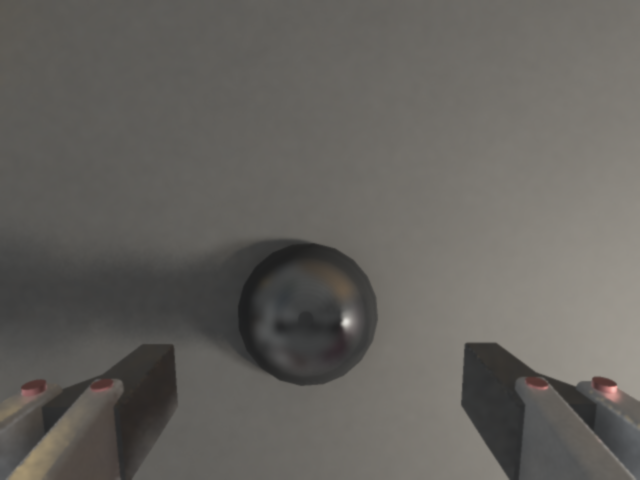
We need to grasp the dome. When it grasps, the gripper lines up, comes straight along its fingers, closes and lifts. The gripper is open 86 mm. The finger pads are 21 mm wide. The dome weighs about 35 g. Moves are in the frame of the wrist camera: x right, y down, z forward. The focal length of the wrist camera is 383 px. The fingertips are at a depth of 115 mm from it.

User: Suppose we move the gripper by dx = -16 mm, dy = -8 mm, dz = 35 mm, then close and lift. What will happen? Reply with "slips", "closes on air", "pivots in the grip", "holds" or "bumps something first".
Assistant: slips
